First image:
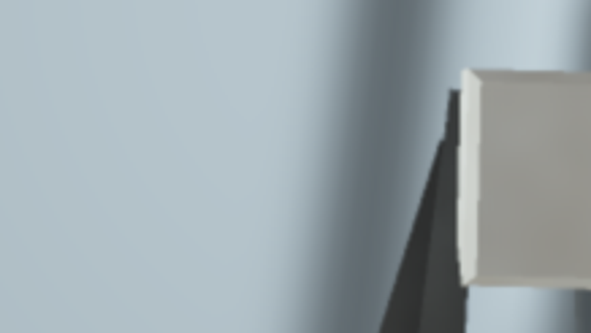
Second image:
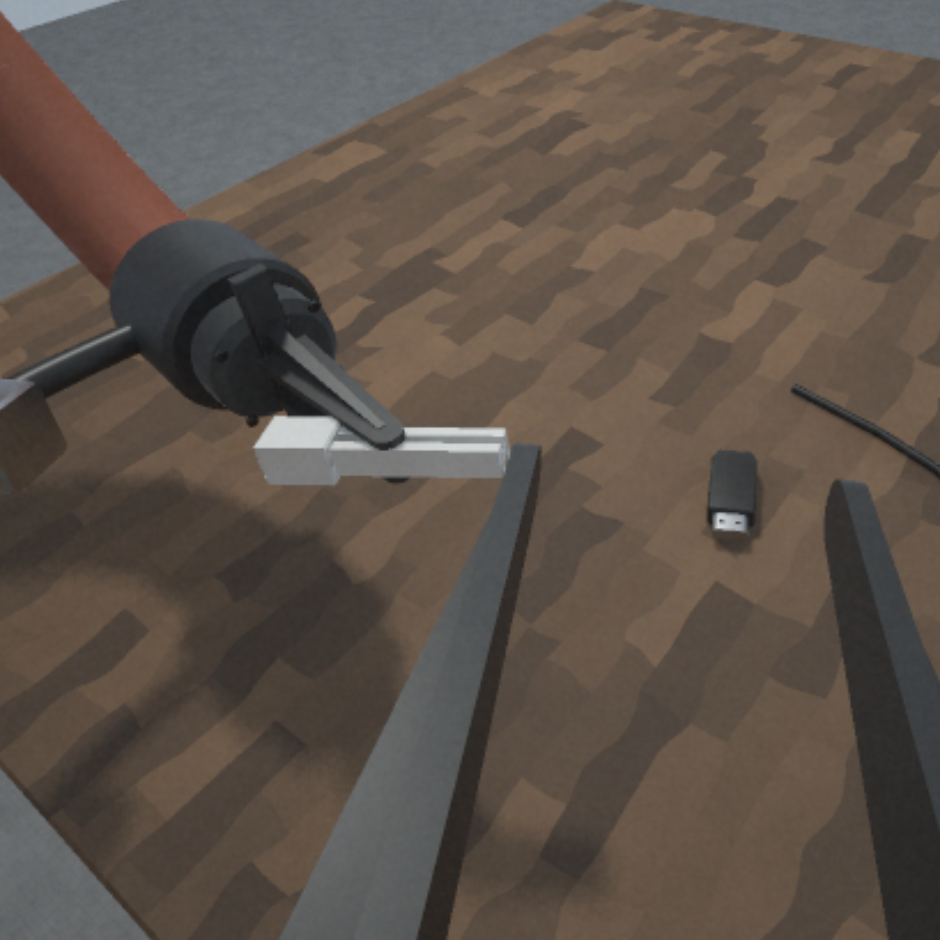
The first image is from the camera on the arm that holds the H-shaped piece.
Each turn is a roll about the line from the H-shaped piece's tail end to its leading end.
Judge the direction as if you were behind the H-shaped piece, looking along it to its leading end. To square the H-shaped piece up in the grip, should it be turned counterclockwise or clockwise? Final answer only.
Clockwise
